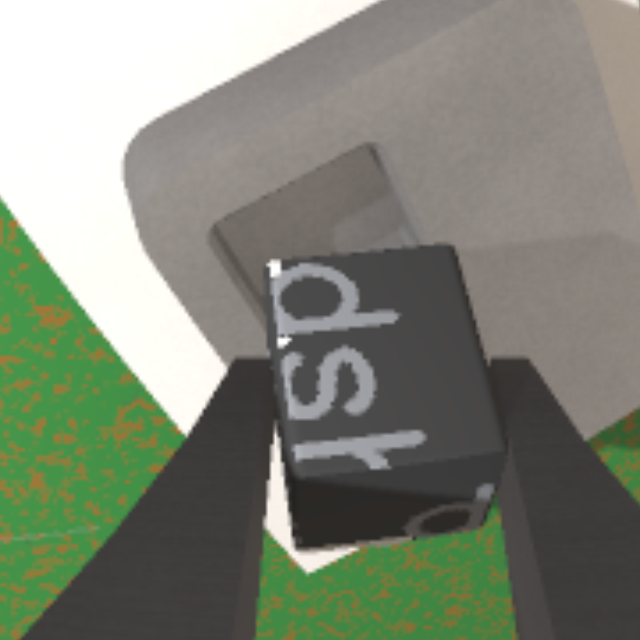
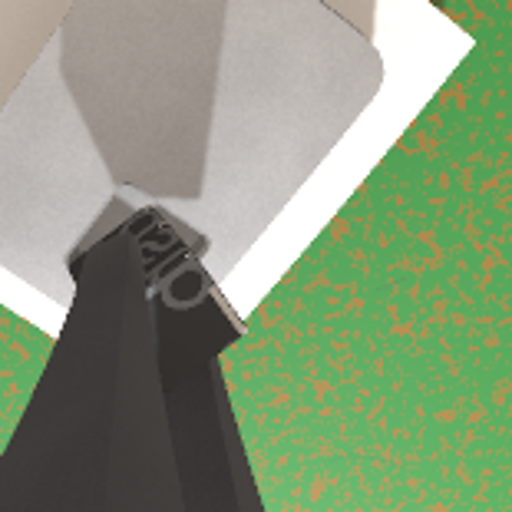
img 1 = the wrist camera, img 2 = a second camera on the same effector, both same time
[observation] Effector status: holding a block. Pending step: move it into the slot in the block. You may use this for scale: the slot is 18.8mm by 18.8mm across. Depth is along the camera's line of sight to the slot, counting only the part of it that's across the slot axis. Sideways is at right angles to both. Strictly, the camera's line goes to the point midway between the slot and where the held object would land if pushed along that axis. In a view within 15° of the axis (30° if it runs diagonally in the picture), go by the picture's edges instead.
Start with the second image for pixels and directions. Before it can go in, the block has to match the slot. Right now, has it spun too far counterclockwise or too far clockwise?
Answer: clockwise
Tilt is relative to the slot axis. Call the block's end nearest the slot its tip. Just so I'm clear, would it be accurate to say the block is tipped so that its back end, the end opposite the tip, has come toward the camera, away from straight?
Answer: Yes
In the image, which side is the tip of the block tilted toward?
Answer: Left
